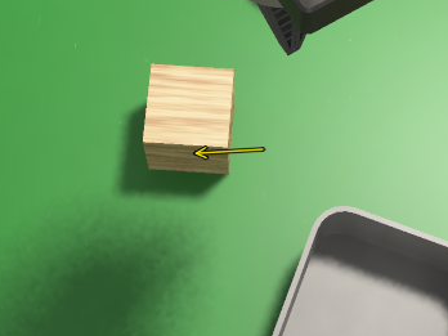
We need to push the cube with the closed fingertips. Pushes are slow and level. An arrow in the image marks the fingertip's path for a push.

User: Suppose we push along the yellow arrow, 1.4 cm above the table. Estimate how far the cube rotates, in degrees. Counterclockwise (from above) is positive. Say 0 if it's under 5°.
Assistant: -42
